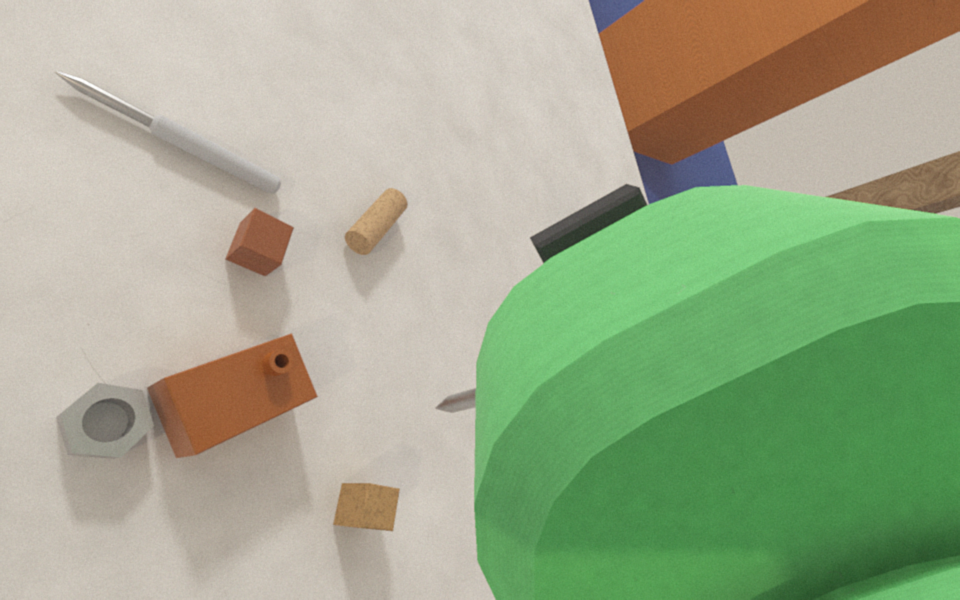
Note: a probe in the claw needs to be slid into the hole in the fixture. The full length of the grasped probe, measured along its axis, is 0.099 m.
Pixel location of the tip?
(436, 408)
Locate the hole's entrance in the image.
(281, 360)
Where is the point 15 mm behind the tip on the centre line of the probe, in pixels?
(462, 401)
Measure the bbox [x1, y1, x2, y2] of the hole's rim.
[274, 353, 288, 368]
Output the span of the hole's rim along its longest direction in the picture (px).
15
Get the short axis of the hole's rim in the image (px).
14
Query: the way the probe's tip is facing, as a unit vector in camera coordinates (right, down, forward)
[-0.64, 0.31, 0.70]
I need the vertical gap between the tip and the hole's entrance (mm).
77.0
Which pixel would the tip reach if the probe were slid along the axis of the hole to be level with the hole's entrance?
(327, 426)
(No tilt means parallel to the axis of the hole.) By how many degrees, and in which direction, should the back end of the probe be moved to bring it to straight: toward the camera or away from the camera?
3°, away from the camera
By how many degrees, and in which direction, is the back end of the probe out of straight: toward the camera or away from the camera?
3°, toward the camera
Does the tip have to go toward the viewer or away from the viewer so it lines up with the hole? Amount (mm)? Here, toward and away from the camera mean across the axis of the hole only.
13.2 mm toward
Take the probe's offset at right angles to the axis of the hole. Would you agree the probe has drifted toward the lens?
No
